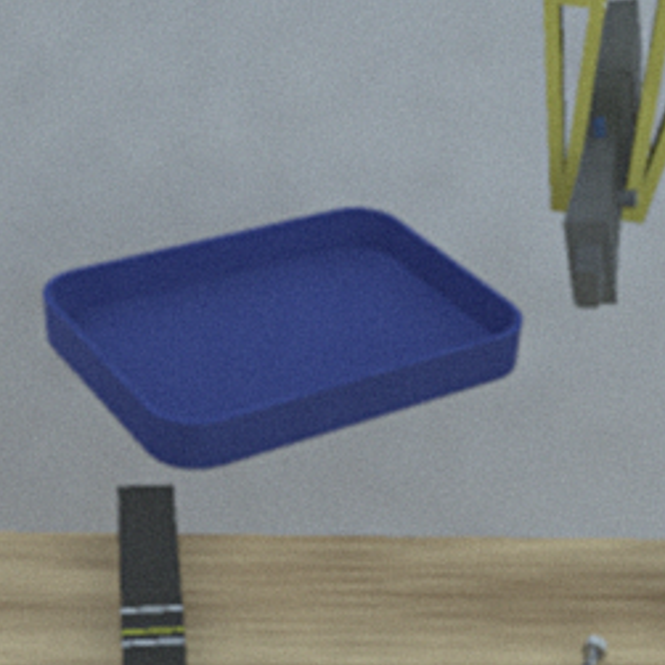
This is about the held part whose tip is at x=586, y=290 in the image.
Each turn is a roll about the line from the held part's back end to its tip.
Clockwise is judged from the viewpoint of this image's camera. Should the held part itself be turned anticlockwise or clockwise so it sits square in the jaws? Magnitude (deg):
14° clockwise
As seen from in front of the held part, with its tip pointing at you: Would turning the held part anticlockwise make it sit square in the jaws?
no
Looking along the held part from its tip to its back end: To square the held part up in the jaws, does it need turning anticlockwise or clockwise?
clockwise
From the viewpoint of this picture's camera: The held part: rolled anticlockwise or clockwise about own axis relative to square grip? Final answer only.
anticlockwise
